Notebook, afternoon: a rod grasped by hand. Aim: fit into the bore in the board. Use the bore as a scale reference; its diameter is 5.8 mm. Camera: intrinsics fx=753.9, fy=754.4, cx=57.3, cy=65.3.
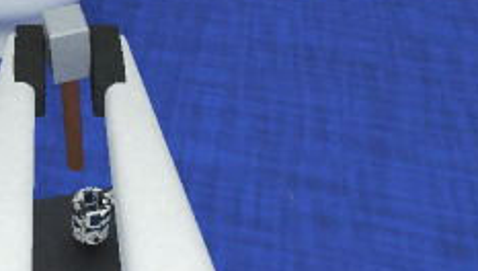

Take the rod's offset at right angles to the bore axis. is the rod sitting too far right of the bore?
no

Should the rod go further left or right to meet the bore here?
right

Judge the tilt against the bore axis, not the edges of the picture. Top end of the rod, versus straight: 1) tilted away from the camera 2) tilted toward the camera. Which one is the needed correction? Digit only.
1

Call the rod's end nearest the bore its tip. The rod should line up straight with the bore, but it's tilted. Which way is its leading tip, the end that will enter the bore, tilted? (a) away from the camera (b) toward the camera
a

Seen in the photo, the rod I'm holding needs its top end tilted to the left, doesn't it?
No

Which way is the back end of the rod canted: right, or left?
It's canted left.
